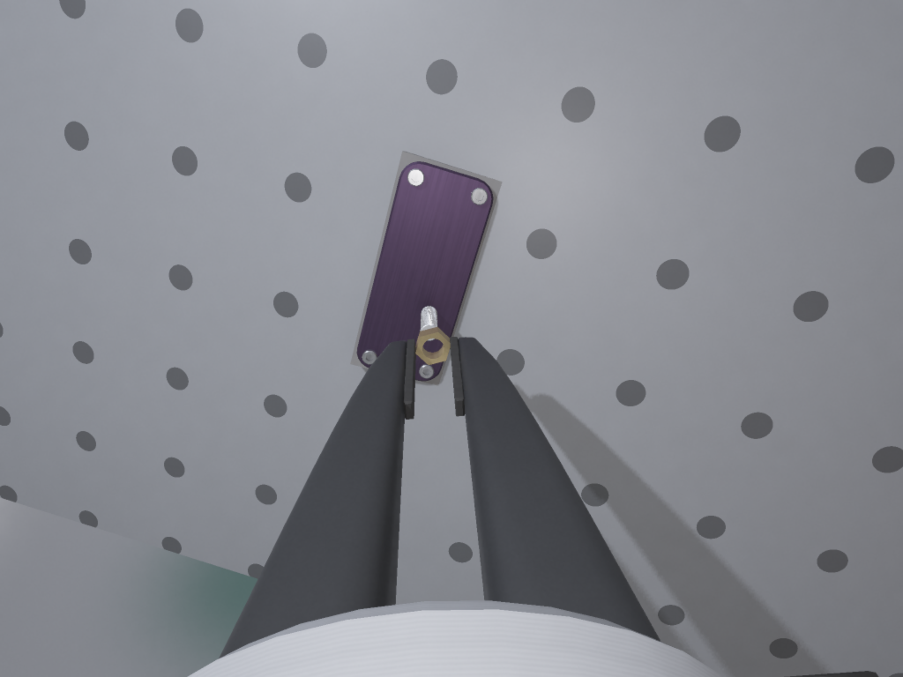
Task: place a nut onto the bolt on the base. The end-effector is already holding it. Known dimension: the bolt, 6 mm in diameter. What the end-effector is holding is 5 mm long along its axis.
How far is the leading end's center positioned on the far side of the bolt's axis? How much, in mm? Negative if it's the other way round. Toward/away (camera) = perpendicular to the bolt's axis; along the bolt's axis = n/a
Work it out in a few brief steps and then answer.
Leading end at (432, 342), bolt at (428, 332)
Gap along the axis ≈ 13.7 mm
Pushed straight on, it lands at (432, 327)
Its miss has a component of 5.3 px to the near side
Scale that way ≈ 2.8 px/mm
Offset = 5.3 / 2.8 = 1.9 mm
Answer: -1.9
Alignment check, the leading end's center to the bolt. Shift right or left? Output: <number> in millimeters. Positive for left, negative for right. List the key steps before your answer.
Leading end at (432, 342), bolt at (428, 332)
Gap along the axis ≈ 13.7 mm
Pushed straight on, it lands at (432, 327)
Its miss has a component of 3.5 px right
Scale that way ≈ 2.99 px/mm
Offset = 3.5 / 2.99 = 1.2 mm
Answer: 1.2
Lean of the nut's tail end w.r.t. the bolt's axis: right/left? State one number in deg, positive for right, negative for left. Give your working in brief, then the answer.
Leading end at (432, 342)
10 mm back along its center line: (434, 355)
If it were straight, that would be at (432, 355)
The difference has a component of 1.5 px right
At about 3.42 px/mm, that's 1.5 / 3.42 = 0.4 mm
Its tail end leans asin(0.4 / 10) = 2° that way, so its leading end points left
Answer: 2
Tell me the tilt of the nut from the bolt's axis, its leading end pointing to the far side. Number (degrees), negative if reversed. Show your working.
Leading end at (432, 342)
10 mm back along its center line: (434, 355)
If it were straight, that would be at (432, 355)
The difference has a component of 0.1 px to the near side
At about 3.15 px/mm, that's 0.1 / 3.15 = 0.0 mm
Its tail end leans asin(0.0 / 10) = 0° that way
Answer: 0
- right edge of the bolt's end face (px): (437, 332)
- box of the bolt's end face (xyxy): [420, 324, 437, 340]
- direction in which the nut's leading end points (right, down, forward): [-0.08, -0.36, 0.93]
